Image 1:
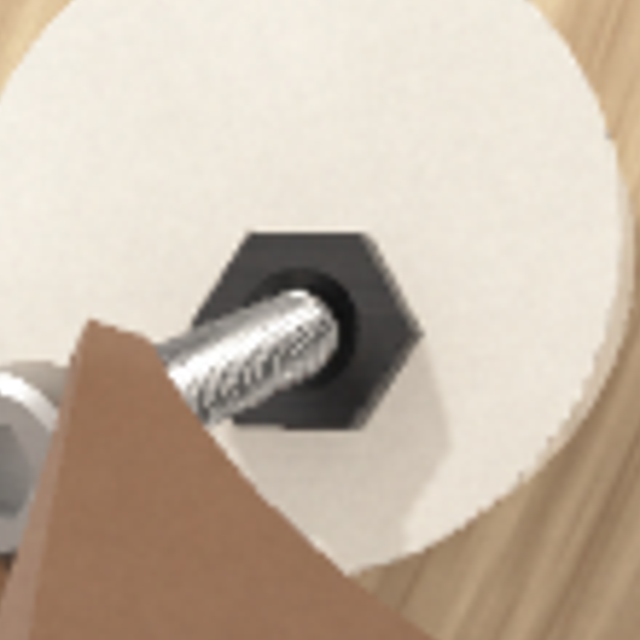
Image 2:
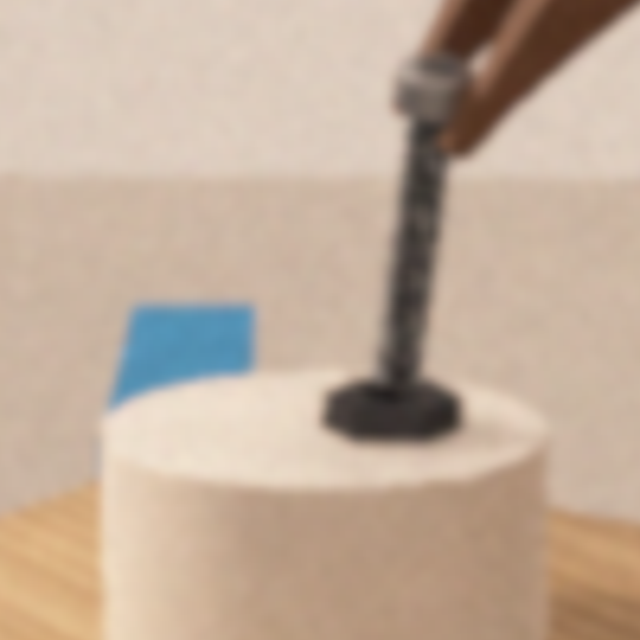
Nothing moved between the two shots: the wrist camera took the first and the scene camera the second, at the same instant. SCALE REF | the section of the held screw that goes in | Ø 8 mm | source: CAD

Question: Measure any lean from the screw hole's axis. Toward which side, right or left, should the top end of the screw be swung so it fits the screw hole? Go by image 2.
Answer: left
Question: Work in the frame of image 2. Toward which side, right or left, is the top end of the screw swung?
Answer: right
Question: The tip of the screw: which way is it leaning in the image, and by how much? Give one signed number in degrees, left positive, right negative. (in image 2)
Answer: 6°
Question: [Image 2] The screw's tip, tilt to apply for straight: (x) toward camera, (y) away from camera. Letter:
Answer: x
